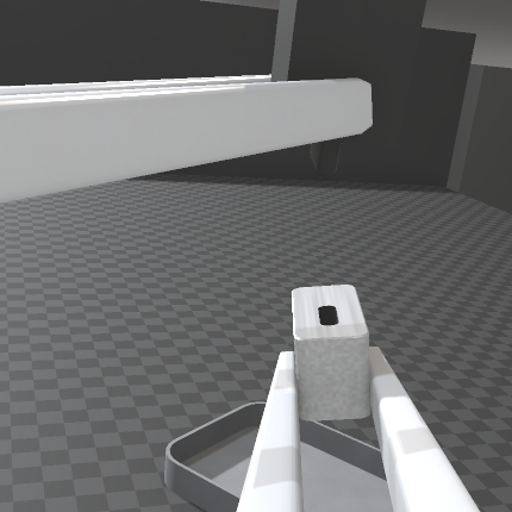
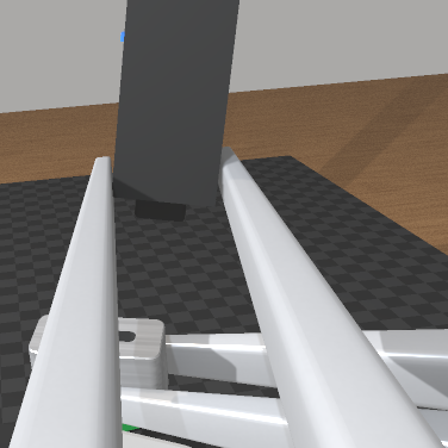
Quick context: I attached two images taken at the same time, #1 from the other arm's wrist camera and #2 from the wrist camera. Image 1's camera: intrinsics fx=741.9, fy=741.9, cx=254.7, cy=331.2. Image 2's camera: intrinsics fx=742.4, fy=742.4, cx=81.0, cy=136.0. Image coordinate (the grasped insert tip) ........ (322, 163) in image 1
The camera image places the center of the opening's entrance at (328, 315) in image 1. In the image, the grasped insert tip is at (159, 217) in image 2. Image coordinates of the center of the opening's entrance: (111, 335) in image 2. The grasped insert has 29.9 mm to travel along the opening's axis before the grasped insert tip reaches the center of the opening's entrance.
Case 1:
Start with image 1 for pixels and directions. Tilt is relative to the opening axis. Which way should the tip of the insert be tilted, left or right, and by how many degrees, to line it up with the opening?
Right, 11 degrees
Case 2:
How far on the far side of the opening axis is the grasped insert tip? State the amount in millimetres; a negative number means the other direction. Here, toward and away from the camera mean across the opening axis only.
-12.1
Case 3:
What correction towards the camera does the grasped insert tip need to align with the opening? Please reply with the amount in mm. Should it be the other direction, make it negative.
-12.1
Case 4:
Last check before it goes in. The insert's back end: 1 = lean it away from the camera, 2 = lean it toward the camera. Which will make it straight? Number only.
1
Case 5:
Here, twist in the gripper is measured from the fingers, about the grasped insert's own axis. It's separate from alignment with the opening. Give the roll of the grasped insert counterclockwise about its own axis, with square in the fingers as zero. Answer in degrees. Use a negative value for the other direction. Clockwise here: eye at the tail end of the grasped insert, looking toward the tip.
-3
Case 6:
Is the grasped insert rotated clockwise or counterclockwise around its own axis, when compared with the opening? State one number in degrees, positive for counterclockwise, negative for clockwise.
6
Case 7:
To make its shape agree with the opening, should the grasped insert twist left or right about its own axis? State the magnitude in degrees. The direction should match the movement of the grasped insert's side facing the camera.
left, 6°
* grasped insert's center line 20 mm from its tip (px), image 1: (343, 26)
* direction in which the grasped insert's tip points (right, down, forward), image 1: [-0.11, 0.86, 0.49]
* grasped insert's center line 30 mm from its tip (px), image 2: (174, 65)
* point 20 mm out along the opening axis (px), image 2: (103, 257)
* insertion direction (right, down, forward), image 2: [0.10, 0.91, 0.40]
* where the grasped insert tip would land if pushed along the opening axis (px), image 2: (167, 340)
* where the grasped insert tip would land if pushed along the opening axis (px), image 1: (329, 340)
